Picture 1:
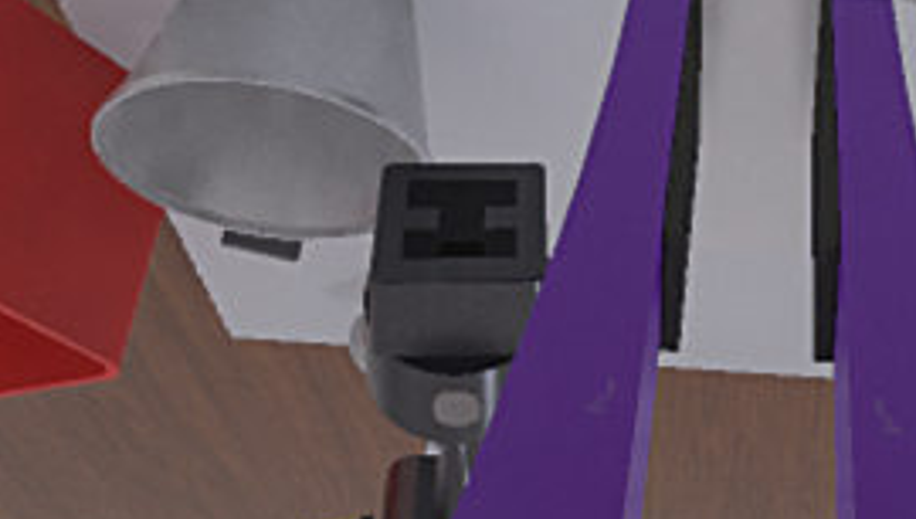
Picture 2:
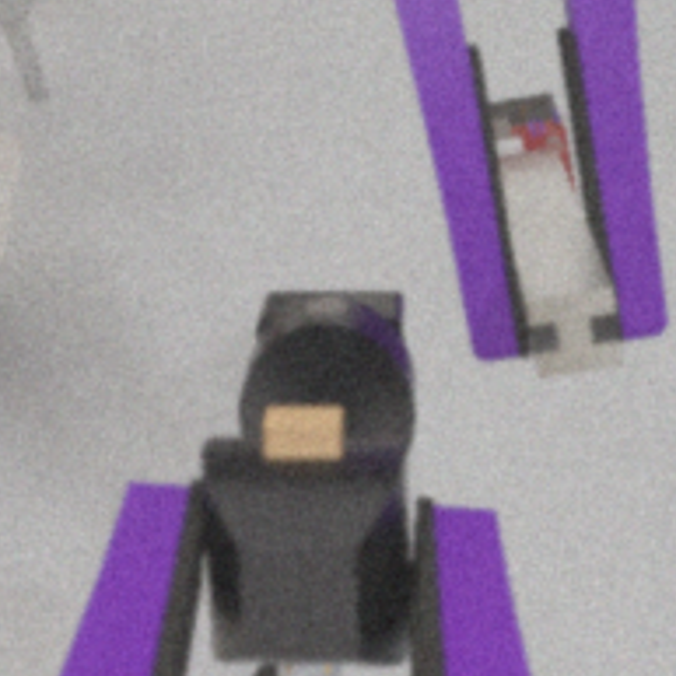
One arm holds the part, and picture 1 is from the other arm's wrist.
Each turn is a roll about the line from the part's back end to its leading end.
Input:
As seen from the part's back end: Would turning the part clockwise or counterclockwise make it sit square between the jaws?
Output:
clockwise

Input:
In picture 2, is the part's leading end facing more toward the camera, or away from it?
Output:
away
